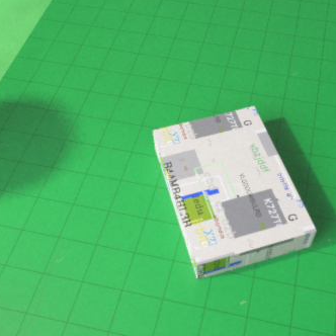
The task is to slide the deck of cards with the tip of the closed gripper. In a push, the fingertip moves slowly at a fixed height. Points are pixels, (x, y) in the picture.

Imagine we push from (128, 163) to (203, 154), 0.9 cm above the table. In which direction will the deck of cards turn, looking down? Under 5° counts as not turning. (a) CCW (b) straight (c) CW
c
